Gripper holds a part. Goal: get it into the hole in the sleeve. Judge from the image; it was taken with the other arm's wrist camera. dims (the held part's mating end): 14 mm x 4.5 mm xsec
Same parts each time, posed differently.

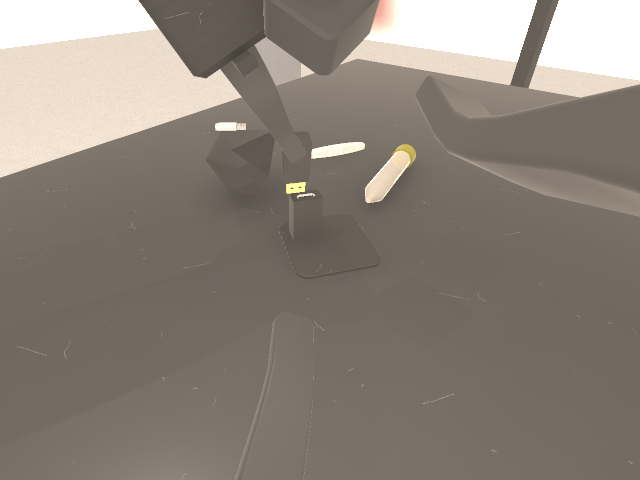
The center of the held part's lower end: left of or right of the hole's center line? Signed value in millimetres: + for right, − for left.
-8

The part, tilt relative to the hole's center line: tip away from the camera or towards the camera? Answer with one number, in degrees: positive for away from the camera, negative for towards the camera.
0.0

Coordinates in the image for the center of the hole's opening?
(305, 195)

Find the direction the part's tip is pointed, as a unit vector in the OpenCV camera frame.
[-0.08, 0.80, 0.59]

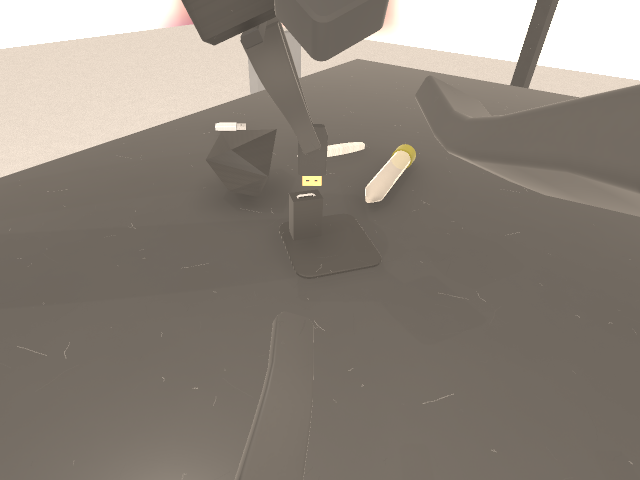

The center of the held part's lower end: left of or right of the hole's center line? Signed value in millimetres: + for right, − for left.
4

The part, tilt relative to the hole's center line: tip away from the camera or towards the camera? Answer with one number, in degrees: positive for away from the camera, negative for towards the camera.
0.0

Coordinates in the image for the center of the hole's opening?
(305, 195)

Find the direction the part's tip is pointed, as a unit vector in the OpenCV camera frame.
[-0.04, 0.80, 0.60]

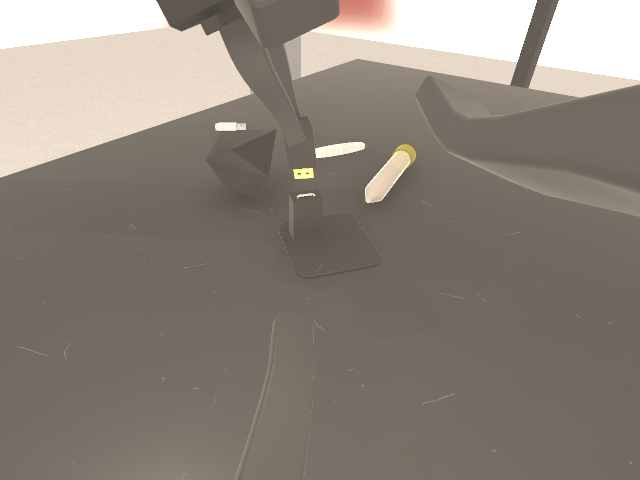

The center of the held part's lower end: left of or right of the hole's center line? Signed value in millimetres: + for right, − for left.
-1

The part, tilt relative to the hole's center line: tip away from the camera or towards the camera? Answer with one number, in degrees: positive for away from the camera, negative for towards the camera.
2.1

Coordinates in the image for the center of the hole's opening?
(305, 195)

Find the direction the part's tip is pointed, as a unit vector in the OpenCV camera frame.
[0.09, 0.77, 0.63]

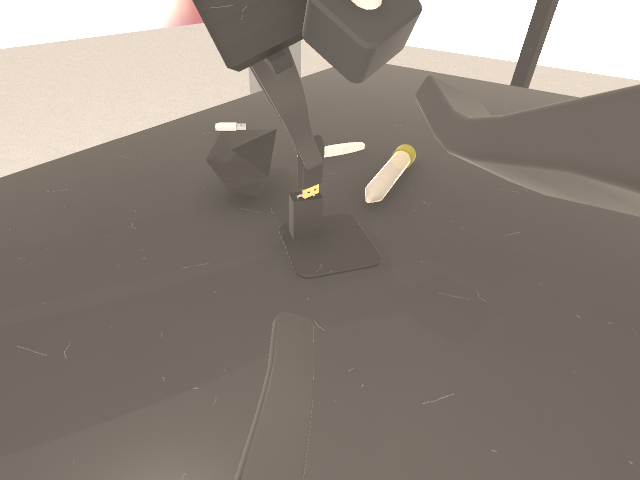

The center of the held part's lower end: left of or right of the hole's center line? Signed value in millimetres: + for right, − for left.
3

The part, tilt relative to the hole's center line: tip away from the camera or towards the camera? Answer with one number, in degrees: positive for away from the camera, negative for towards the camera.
2.1

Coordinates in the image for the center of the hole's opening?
(305, 195)

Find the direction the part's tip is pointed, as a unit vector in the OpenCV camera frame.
[-0.05, 0.78, 0.63]

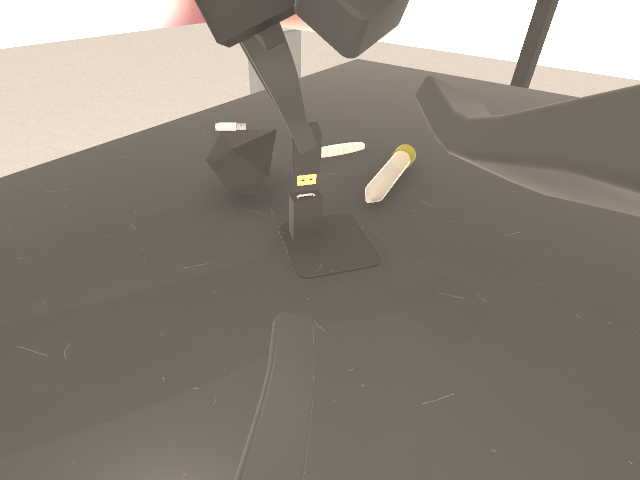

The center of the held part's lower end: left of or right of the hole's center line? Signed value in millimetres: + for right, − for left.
0

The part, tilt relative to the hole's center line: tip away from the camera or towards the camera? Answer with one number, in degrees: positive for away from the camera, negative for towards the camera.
0.0

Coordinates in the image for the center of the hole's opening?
(305, 195)

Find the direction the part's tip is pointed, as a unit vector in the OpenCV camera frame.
[-0.04, 0.80, 0.60]

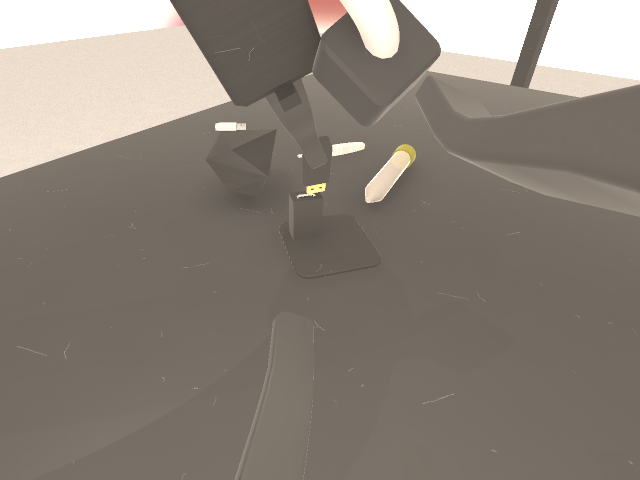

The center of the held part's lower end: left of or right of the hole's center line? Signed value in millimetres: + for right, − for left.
7

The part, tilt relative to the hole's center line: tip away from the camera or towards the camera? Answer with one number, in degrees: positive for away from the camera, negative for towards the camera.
11.2

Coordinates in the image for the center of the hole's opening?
(305, 195)

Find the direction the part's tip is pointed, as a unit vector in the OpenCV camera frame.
[-0.05, 0.67, 0.74]

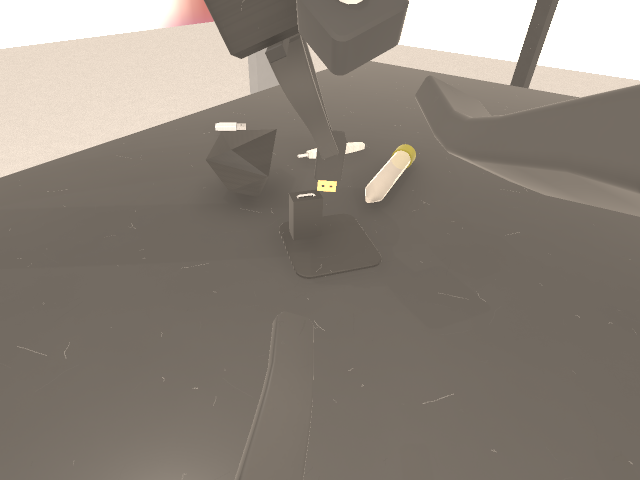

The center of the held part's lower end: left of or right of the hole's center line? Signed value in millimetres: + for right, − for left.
15

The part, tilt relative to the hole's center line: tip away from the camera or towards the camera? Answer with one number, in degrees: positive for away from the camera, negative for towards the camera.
-9.2

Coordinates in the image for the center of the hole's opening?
(305, 195)

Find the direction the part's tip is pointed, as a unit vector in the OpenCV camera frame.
[-0.12, 0.88, 0.46]

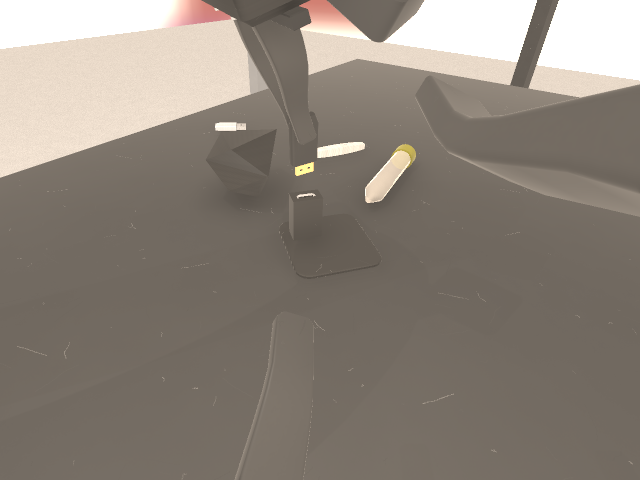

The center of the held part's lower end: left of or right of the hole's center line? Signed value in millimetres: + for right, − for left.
-2

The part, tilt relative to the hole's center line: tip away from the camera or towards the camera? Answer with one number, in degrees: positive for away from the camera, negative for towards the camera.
7.7

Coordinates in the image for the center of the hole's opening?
(305, 195)

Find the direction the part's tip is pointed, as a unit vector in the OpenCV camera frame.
[-0.03, 0.71, 0.70]
